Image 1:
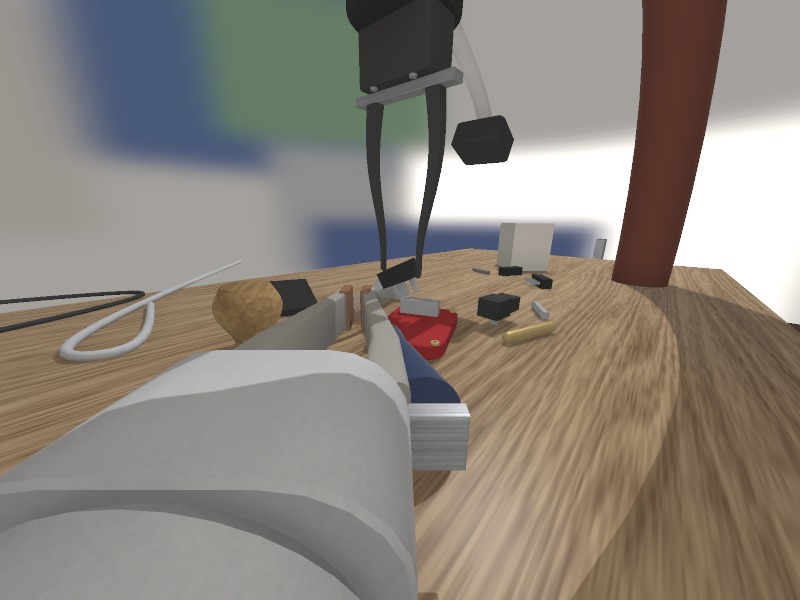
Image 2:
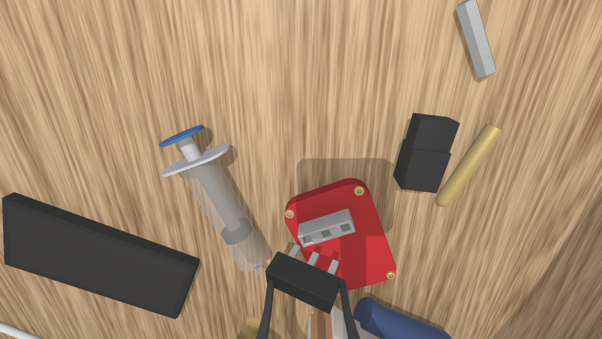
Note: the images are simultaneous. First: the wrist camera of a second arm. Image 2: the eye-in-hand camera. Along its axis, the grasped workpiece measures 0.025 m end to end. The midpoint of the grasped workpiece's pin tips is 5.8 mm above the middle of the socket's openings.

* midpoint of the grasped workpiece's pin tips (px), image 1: (407, 293)
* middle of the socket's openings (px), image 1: (419, 299)
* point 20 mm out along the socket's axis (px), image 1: (420, 276)
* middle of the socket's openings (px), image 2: (326, 234)
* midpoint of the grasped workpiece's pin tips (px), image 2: (316, 254)
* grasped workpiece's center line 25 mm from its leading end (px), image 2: (296, 292)
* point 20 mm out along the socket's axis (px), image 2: (327, 259)
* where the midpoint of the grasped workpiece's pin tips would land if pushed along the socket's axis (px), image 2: (316, 247)
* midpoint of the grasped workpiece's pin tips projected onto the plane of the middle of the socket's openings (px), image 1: (407, 300)
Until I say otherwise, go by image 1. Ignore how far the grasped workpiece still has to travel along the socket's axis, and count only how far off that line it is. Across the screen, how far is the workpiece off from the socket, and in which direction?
11 mm to the left
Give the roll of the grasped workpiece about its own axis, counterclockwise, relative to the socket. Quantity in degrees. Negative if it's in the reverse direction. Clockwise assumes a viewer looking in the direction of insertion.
-26
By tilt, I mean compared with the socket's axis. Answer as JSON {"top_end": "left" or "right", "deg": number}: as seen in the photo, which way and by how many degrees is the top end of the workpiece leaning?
{"top_end": "left", "deg": 26}
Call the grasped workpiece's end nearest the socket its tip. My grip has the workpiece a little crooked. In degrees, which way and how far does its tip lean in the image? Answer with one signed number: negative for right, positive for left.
-26°
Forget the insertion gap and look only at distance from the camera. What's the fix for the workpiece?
Move it away from the camera.
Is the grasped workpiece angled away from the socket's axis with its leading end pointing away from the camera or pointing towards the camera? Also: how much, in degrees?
towards, 6°
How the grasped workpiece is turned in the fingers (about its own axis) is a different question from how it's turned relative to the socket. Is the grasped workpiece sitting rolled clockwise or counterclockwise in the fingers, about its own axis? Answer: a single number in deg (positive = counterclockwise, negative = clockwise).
-1
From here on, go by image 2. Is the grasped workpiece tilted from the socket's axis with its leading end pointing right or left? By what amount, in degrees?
right, 24°
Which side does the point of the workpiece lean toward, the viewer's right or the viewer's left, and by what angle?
The viewer's right, 24°
